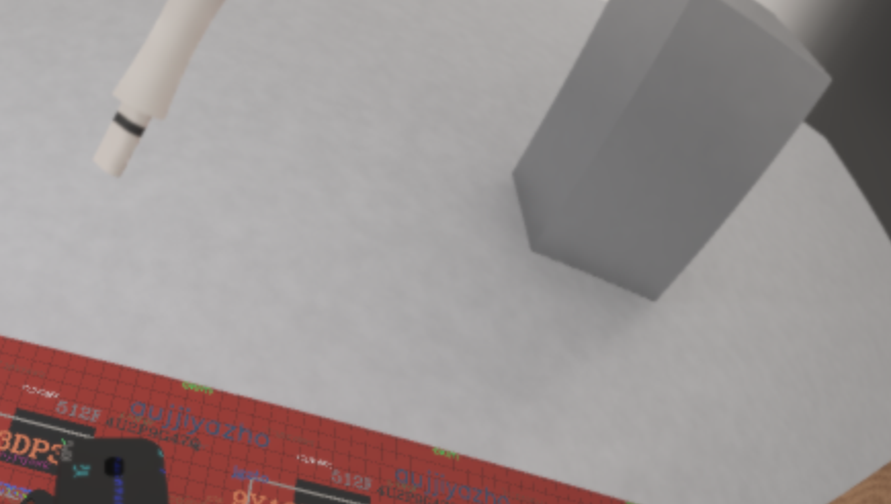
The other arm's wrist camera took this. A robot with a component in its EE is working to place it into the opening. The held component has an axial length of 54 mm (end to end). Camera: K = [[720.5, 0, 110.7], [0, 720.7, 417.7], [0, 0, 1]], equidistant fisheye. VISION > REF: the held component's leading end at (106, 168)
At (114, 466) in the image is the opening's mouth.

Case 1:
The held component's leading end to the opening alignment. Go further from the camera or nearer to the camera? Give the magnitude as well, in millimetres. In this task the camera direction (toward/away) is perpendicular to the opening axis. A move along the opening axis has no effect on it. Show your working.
Tip at (106, 168), opening at (114, 466)
Gap along the axis ≈ 52.9 mm
Pushed straight in, it lands at (107, 462)
Its miss has a component of 4.4 px further from the camera
Scale that way ≈ 2.97 px/mm
Offset = 4.4 / 2.97 = 1.5 mm
So: Nearer, 1.5 mm
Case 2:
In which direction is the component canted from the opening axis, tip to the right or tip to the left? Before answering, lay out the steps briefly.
Tip at (106, 168)
20 mm back along its center line: (166, 53)
If it were straight, that would be at (106, 39)
The difference has a component of 59.8 px to the right
At about 6.83 px/mm, that's 59.8 / 6.83 = 8.8 mm
Its back end leans asin(8.8 / 20) = 26° that way, so its tip points to the left
So: Left
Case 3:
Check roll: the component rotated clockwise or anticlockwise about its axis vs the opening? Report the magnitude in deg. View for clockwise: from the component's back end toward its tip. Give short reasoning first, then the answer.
Across its tip, its midline runs from (98, 165) to (114, 170)
Matched to the opening, that would run from (97, 163) to (115, 172)
So it's rolled about 32° anticlockwise
So: Anticlockwise, 32 degrees
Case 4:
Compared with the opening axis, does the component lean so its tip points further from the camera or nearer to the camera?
Further
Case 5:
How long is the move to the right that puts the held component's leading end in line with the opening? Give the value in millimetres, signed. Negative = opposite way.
1.3
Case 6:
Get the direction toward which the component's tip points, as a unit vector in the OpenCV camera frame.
[-0.44, 0.74, 0.51]
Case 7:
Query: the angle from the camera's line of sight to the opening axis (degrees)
57 degrees
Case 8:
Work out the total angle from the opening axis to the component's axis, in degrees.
26 degrees
